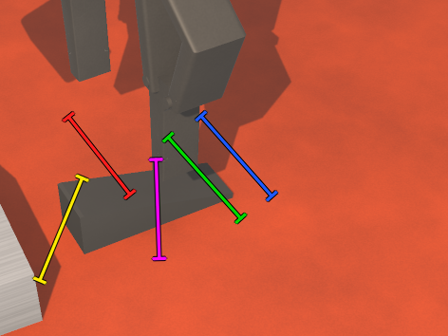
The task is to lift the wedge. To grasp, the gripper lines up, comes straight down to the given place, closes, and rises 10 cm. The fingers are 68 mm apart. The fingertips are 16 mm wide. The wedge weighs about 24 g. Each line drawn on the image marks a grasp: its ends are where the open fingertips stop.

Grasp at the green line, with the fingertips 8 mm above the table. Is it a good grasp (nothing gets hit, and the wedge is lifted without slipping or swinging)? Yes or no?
No
